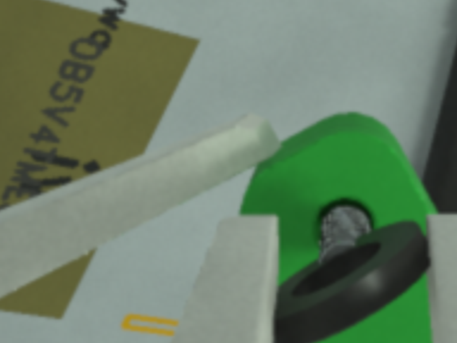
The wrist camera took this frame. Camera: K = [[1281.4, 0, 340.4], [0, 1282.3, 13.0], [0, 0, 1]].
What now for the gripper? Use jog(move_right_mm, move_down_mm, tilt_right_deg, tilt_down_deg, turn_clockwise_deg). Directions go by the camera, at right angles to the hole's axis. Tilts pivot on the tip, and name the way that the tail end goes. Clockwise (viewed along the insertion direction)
jog(-0.1, 0.1, 0, 0, 0)
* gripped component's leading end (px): (345, 229)
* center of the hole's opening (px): (344, 227)
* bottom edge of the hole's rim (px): (344, 256)
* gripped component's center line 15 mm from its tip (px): (345, 266)
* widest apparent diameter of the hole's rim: 59 px
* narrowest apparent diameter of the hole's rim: 58 px
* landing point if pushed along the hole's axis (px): (345, 226)
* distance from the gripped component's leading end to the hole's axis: 0.2 mm
